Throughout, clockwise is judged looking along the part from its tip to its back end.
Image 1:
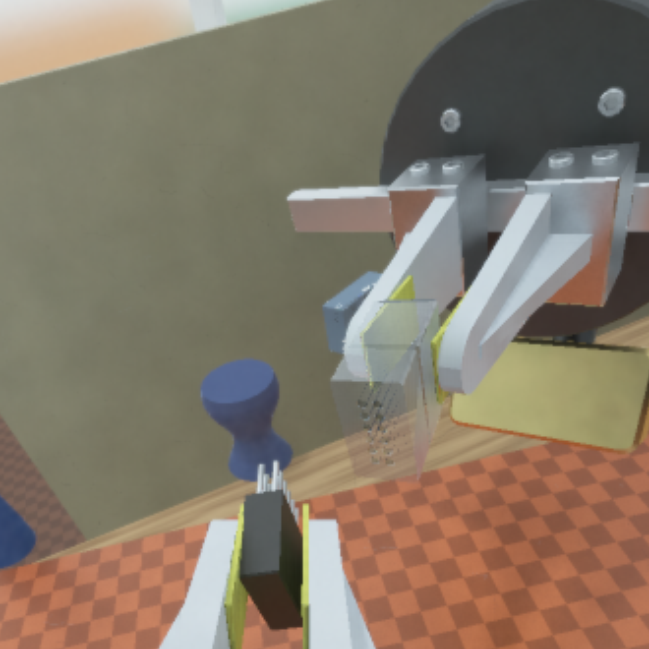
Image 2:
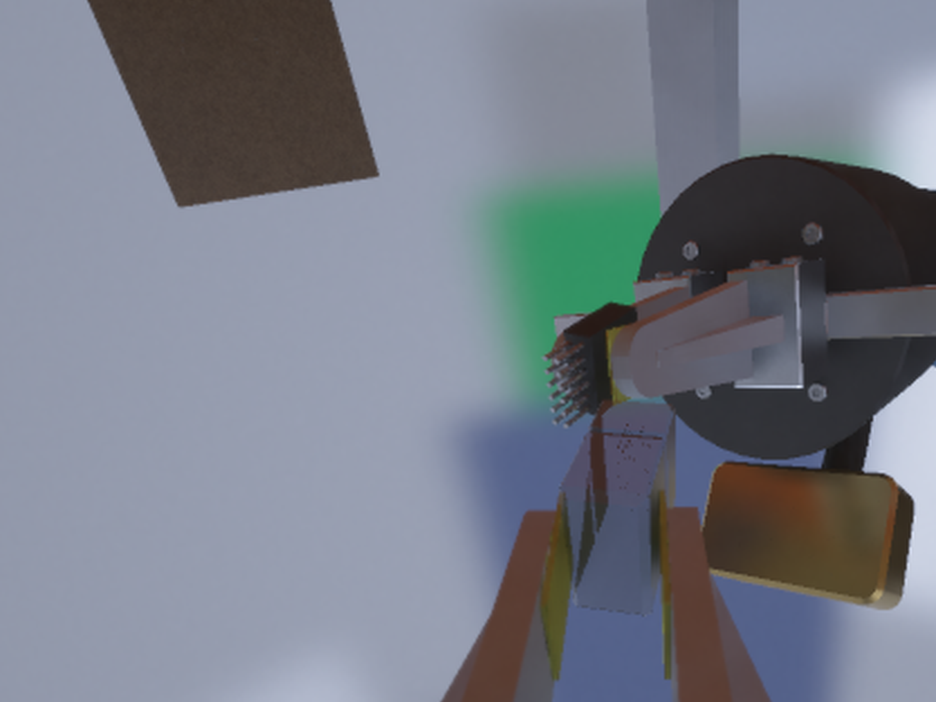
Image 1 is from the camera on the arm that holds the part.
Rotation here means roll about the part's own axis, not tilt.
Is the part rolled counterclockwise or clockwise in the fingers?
clockwise
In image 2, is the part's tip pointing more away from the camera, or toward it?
toward
